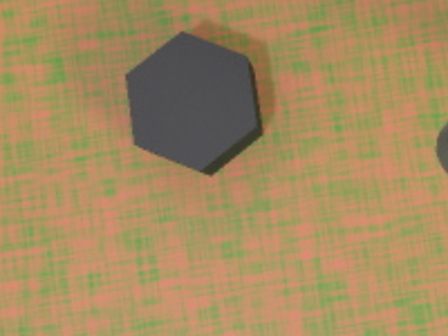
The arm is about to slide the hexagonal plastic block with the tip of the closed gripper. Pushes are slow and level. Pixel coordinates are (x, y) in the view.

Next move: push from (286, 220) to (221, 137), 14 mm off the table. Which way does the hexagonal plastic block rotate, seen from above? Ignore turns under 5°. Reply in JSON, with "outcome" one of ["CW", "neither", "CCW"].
{"outcome": "neither"}

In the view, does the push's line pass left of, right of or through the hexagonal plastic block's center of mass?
Through it
